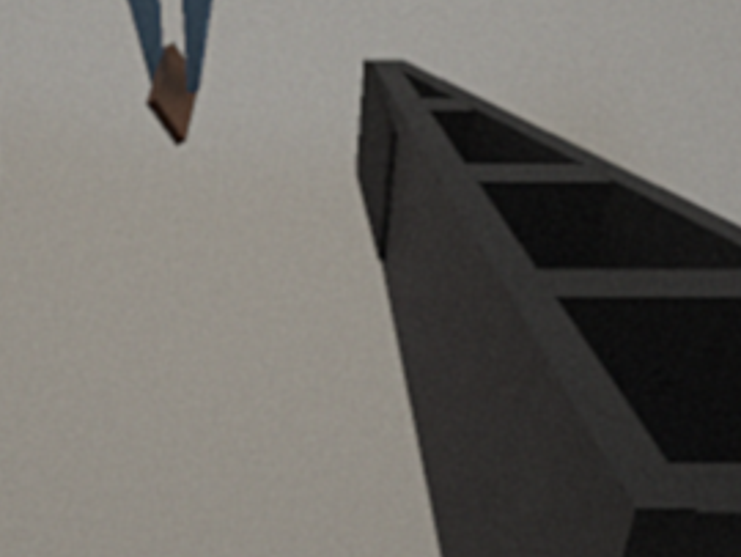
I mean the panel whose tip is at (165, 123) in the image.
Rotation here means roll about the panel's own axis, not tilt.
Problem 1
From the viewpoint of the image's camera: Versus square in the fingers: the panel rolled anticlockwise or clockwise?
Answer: anticlockwise
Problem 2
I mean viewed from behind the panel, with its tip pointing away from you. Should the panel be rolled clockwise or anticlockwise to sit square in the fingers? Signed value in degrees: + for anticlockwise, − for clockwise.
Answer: 21.2
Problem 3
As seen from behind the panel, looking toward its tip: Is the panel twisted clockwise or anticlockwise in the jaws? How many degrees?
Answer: 21.2° clockwise
